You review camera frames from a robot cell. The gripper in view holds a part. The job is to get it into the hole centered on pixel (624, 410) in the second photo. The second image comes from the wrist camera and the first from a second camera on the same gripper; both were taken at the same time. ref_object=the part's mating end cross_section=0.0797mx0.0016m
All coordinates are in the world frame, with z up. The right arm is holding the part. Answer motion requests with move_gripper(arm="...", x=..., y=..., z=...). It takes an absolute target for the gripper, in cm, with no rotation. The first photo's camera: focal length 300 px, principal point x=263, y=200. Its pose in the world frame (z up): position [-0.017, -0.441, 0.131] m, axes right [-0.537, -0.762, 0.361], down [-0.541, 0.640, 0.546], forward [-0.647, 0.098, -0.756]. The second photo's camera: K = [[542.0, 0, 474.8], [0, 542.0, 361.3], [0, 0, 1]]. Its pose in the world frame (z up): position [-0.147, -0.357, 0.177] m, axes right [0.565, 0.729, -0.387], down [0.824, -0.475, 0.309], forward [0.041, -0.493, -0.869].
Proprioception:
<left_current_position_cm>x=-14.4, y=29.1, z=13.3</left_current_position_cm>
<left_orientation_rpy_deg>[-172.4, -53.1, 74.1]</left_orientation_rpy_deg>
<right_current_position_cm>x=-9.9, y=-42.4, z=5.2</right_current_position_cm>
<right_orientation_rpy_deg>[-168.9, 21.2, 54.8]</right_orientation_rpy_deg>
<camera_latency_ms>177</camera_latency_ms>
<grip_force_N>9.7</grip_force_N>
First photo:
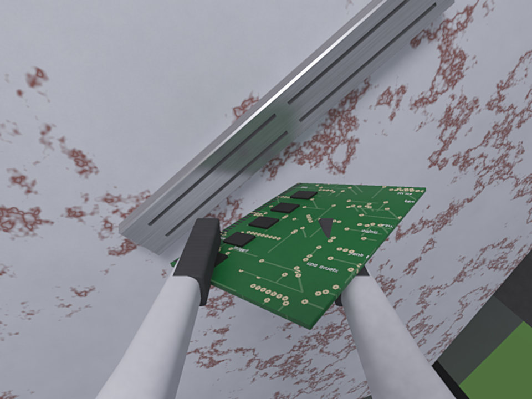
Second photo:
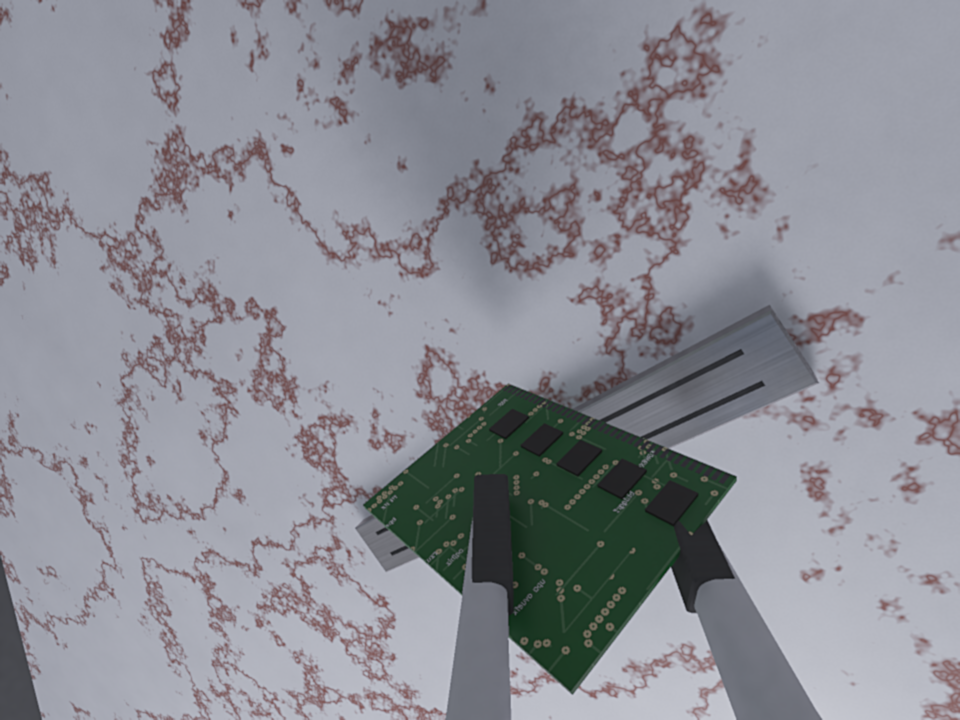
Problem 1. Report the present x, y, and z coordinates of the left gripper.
x=-14.4, y=29.1, z=13.3
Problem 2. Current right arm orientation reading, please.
[-168.9, 21.2, 54.8]
